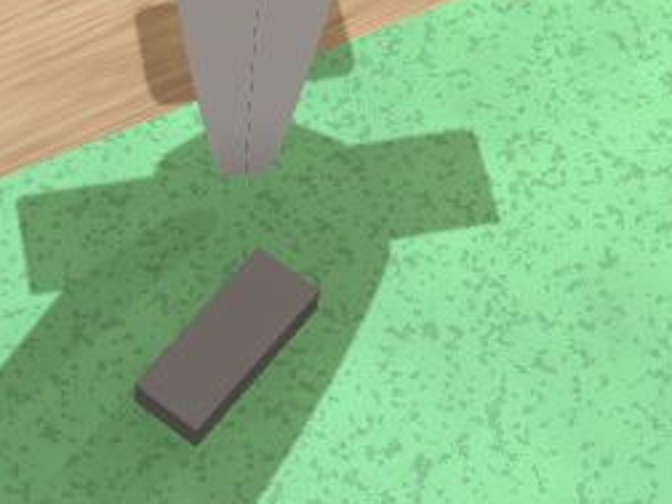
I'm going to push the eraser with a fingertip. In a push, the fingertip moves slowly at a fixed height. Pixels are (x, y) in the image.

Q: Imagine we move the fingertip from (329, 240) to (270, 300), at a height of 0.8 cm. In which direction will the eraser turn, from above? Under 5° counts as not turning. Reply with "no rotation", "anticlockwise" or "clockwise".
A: no rotation
